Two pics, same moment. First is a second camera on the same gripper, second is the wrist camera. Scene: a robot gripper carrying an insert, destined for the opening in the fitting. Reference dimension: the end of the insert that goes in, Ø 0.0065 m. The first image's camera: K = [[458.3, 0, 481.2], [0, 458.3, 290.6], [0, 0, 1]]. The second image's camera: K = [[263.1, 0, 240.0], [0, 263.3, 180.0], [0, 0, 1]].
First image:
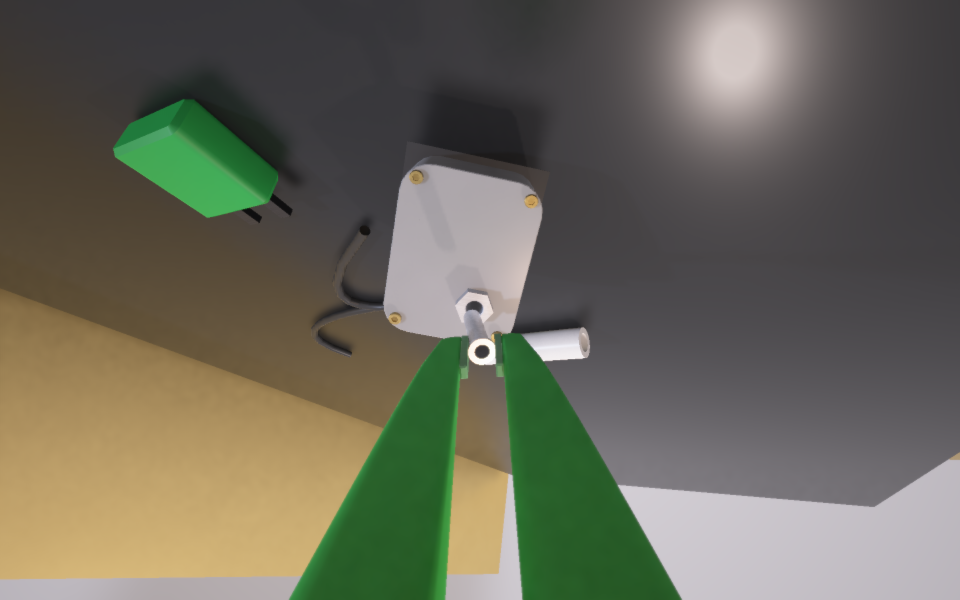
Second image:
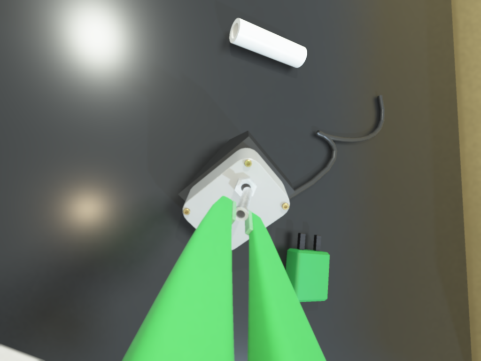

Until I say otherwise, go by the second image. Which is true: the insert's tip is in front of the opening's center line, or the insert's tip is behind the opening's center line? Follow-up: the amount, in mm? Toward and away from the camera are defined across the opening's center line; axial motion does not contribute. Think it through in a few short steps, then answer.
The second image: tip at (247, 191), opening at (245, 188)
The first image: tip at (471, 317), opening at (474, 309)
Let g be the gap along the axis, d the offset away from the second image's camera, and s the offset to the right in the second image
s ≈ 1.2 mm
In the second image it looks 2.2 mm out along the axis: 0.41 g + 0.91 d - 0.01 s = 2.2
In the first image it looks 3.3 mm out along the axis: 0.42 g - 0.65 d + 0.63 s = 3.3
Solving: g = 5.8 mm, d = -0.2 mm
Answer: in front, 0.2 mm

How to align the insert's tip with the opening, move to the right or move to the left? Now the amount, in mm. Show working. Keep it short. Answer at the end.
Tip at (247, 191), opening at (245, 188)
Gap along the axis ≈ 5.8 mm
Pushed straight in, it lands at (247, 188)
Its miss has a component of 1.8 px to the right
Scale that way ≈ 1.48 px/mm
Offset = 1.8 / 1.48 = 1.2 mm
Answer: left, 1.2 mm

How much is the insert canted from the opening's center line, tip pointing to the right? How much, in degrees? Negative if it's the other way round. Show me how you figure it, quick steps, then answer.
Tip at (247, 191)
30 mm back along its center line: (240, 214)
If it were straight, that would be at (249, 214)
The difference has a component of 8.4 px to the left
At about 1.82 px/mm, that's 8.4 / 1.82 = 4.6 mm
Its back end leans asin(4.6 / 30) = 9° that way, so its tip points to the right
Answer: +9
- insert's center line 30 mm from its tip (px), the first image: (482, 351)
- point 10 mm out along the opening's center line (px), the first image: (473, 320)
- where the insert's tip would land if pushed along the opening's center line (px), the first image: (472, 311)

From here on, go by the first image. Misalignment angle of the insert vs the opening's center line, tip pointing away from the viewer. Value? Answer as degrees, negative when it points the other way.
+5

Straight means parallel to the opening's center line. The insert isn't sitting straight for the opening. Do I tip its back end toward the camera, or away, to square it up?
Away

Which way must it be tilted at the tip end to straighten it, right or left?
right
